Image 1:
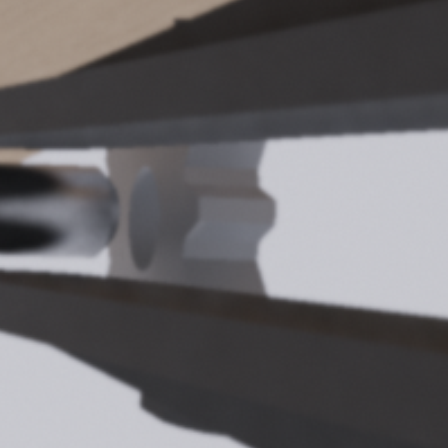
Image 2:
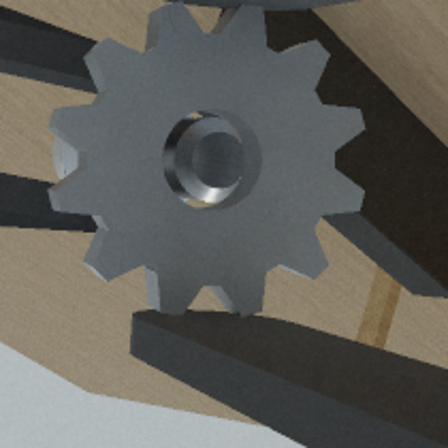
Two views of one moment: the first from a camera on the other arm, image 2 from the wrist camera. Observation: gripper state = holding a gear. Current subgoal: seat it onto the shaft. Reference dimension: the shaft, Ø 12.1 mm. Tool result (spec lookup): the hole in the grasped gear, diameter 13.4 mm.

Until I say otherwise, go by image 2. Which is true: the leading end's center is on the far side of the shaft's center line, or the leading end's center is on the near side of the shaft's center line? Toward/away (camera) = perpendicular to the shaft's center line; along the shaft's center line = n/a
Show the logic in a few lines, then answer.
Image 2: leading end at (197, 159), shaft at (219, 160)
Image 1: leading end at (143, 219), shaft at (107, 212)
Let g be the gap along the axis, d the offset away from image 2's camera, and s the offset downward in image 2
s ≈ 0.1 mm
In image 2 it looks -3.0 mm out along the axis: 0.37 g + 0.93 d = -3.0
In image 1 it looks 4.5 mm out along the axis: 0.92 g - 0.39 d - 0.05 s = 4.5
Solving: g = 3.0 mm, d = -4.4 mm
So: near side
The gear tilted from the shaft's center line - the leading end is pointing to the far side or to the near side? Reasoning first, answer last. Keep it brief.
If it were straight, the gear would be seen about 21° from end-on
It's seen about 13° from end-on
Its rear end leans 21 - 13 = 8° to the near side, so its leading end points to the far side
So: far side
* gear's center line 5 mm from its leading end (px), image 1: (181, 220)
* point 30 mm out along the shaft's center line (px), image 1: (316, 219)
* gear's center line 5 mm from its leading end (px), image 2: (205, 159)
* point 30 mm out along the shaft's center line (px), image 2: (312, 166)
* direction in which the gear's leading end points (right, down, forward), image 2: [-0.11, -0.01, 0.99]
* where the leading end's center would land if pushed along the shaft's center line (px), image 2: (189, 158)
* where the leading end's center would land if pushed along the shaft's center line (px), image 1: (121, 218)
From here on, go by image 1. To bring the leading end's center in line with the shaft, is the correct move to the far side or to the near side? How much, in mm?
far side, 4.4 mm
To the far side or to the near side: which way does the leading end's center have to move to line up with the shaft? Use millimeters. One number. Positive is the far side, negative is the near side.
4.4
